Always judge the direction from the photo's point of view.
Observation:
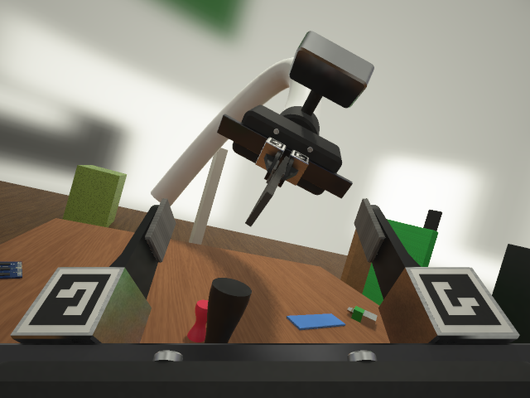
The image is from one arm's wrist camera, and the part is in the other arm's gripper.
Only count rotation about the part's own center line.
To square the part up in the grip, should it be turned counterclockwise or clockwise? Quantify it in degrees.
Counterclockwise, 6°
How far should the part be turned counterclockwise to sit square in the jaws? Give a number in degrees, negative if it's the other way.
6
